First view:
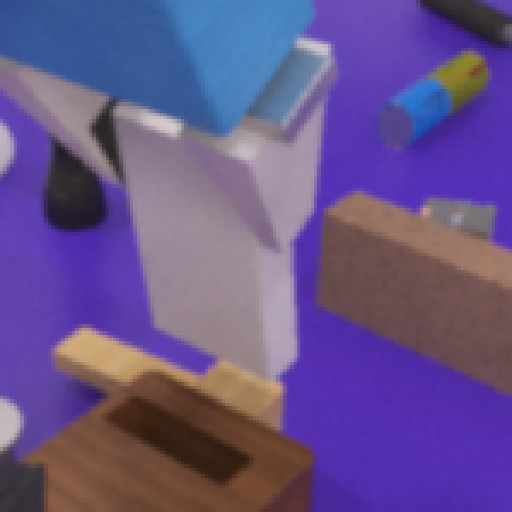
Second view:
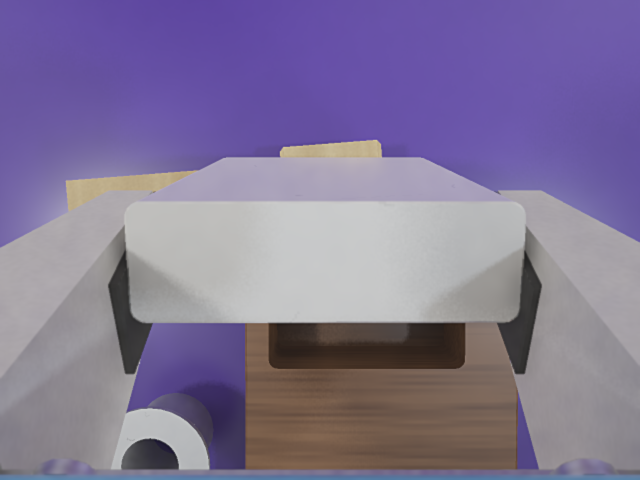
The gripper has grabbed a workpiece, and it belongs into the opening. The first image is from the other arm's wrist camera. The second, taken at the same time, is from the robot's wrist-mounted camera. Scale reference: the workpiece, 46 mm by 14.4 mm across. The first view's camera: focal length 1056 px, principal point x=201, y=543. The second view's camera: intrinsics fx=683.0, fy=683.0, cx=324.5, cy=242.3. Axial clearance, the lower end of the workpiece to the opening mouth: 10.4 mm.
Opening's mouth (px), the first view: x=176, y=438
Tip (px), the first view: x=224, y=340
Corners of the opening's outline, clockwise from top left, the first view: x=100, y=418, x=134, y=393, x=256, y=458, x=222, y=487
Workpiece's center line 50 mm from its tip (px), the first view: x=205, y=199
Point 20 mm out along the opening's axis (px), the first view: x=174, y=382
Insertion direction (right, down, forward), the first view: [0.02, 0.69, 0.73]
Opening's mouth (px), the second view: x=366, y=337
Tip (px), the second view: x=323, y=190
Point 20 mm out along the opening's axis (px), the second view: x=372, y=353
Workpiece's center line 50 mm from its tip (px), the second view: x=324, y=229
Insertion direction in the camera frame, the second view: [0.00, -0.03, 1.00]
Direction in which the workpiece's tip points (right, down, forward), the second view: [-0.01, -0.19, 0.98]
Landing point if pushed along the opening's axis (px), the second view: x=323, y=192
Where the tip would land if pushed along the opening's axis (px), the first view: x=224, y=367
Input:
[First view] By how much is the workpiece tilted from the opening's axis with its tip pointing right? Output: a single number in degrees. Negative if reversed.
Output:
6
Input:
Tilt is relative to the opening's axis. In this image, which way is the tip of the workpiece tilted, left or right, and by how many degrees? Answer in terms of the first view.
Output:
Right, 6 degrees
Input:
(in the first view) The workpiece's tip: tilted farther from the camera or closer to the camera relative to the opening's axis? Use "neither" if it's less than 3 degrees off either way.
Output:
Farther
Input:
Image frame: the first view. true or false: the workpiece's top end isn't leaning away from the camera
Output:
true
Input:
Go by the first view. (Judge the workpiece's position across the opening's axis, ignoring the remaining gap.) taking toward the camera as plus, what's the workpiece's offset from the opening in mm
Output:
-32.6 mm
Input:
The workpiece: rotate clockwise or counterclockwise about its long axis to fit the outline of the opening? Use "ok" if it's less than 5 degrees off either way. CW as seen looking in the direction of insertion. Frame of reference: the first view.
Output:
ok
